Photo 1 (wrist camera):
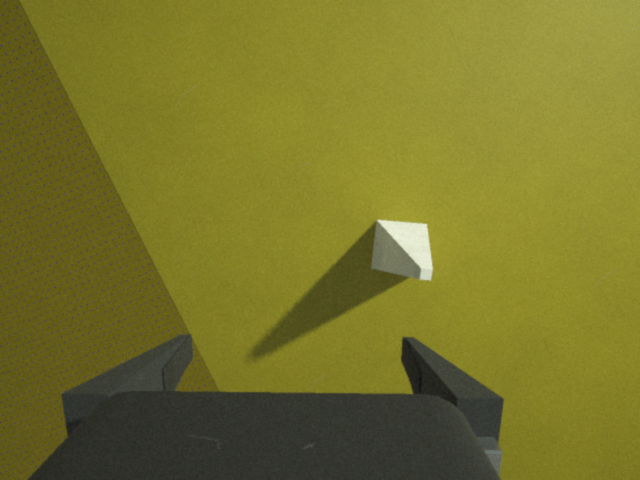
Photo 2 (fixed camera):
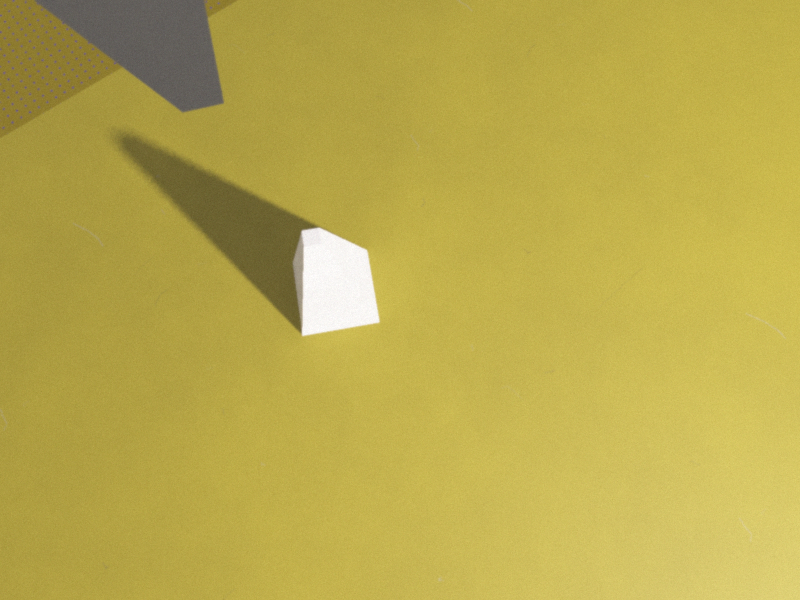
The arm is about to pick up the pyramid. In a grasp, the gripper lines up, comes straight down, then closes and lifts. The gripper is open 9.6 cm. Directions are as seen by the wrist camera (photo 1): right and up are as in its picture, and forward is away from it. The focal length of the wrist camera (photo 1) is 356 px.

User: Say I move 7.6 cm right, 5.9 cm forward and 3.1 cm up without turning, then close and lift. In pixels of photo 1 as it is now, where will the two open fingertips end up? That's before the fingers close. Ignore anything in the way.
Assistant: (348, 269) and (501, 270)

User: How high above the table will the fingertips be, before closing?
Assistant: 7.2 cm

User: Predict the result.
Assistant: It's held firmly, and lifts cleanly.
